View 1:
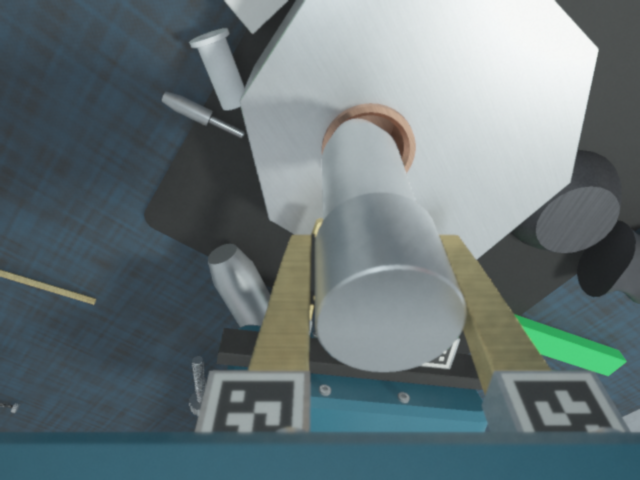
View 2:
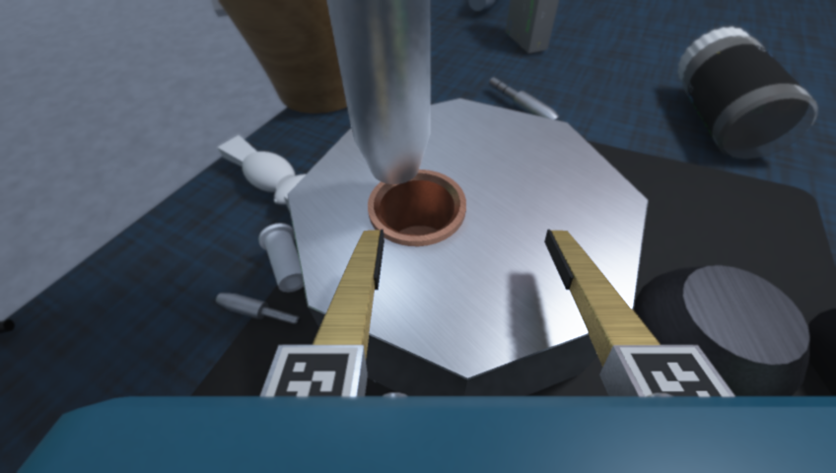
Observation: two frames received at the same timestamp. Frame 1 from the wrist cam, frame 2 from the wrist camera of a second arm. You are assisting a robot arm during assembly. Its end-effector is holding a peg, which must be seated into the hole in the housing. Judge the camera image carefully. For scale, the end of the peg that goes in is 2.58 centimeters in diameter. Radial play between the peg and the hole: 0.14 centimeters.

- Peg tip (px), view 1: [356, 142]
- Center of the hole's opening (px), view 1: [368, 152]
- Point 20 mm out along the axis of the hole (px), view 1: [373, 176]
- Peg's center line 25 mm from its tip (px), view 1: [362, 174]
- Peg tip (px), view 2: [395, 167]
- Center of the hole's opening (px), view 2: [416, 202]
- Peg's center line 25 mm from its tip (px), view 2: [389, 106]
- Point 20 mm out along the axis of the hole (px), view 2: [414, 160]
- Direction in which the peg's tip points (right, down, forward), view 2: [0.02, 0.63, 0.78]
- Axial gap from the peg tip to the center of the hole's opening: 0.0106 m
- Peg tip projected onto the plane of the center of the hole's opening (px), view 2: [397, 188]
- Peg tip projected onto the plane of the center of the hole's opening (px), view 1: [354, 131]

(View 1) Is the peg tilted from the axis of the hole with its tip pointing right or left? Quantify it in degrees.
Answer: 0 degrees

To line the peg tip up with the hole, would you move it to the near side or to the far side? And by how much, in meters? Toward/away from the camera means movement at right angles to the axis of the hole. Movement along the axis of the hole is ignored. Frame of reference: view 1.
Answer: 0.0100 m to the far side

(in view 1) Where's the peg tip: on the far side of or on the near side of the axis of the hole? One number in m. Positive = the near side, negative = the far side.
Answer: 0.0100
